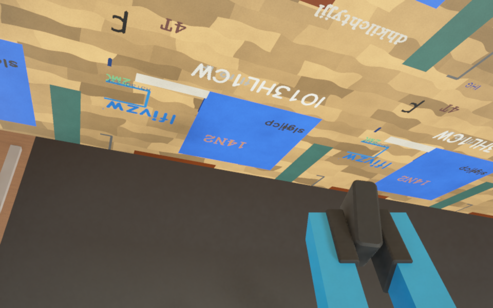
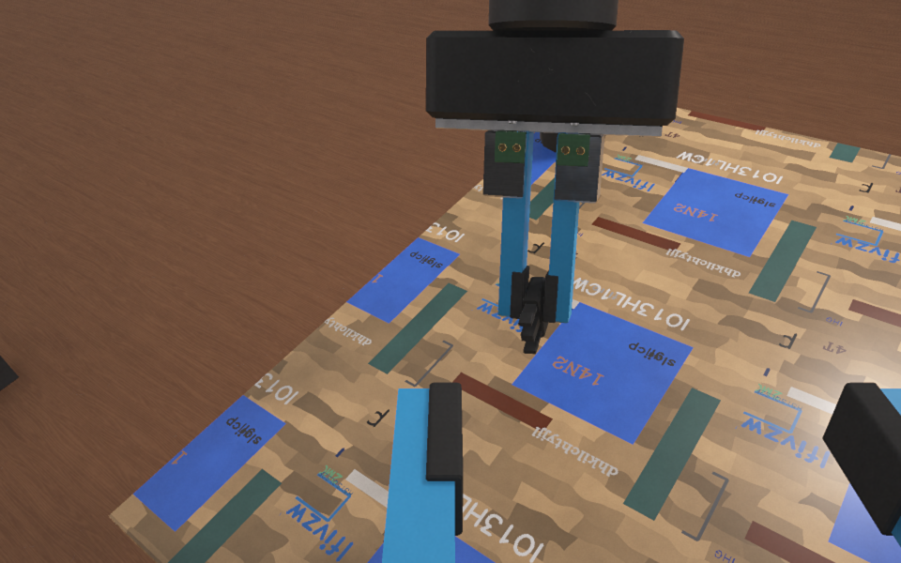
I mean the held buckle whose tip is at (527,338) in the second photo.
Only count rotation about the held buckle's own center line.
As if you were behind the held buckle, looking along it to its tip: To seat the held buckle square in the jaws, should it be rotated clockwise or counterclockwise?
counterclockwise

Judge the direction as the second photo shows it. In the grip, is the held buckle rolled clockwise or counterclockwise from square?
counterclockwise

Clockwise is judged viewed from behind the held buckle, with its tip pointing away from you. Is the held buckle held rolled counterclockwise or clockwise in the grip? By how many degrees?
7° clockwise

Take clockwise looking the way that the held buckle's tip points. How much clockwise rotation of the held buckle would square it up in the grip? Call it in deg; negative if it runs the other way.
-7
